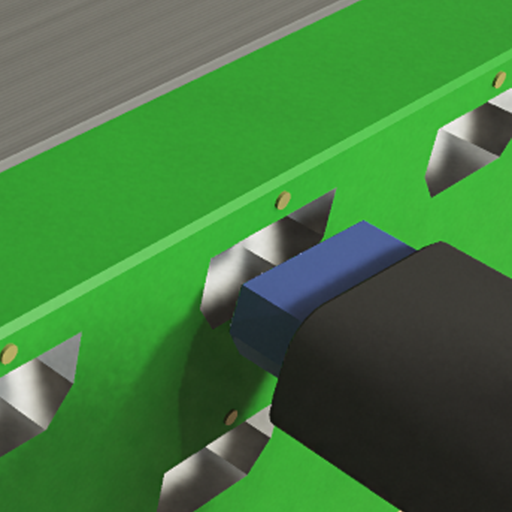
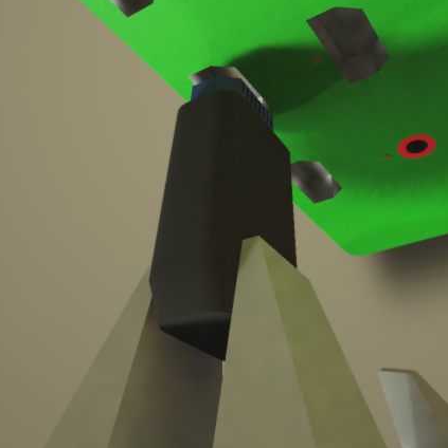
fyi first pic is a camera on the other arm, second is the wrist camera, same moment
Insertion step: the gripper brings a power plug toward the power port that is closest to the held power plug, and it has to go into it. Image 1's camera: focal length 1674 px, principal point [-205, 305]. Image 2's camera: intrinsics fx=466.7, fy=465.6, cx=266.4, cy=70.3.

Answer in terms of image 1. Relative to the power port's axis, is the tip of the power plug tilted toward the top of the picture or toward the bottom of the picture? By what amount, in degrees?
1° up
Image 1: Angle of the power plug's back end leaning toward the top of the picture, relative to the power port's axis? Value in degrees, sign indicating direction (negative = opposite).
-1
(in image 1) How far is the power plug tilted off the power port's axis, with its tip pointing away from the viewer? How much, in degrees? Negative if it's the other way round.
0
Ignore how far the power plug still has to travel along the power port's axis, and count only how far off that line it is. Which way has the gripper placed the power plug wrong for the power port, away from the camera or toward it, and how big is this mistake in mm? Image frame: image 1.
Away from the camera, 0.9 mm.
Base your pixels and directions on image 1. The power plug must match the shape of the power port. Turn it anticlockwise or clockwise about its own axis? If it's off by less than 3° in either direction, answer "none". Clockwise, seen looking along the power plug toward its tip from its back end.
none
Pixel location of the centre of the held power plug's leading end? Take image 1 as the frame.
[291, 289]
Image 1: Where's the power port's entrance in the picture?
[265, 263]
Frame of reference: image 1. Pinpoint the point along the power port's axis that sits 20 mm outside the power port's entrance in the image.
[426, 357]
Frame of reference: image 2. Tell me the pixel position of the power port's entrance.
[233, 96]
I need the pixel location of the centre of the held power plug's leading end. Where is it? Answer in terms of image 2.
[237, 105]
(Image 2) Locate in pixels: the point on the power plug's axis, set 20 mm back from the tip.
[234, 180]
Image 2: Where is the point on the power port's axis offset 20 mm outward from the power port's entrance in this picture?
[228, 167]
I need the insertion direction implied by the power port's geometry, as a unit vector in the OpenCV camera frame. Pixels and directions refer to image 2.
[0.00, -0.68, 0.74]
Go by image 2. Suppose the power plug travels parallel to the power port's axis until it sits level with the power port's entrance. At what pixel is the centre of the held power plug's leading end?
[238, 94]
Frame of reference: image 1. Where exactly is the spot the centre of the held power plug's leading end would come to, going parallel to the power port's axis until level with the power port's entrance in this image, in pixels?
[263, 273]
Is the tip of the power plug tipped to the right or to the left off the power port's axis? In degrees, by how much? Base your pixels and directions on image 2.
1° left
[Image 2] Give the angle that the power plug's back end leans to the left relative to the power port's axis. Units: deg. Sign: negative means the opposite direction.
-1
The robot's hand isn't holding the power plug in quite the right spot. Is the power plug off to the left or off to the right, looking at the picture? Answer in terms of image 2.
It's off to the right.
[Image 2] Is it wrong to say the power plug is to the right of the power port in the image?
No
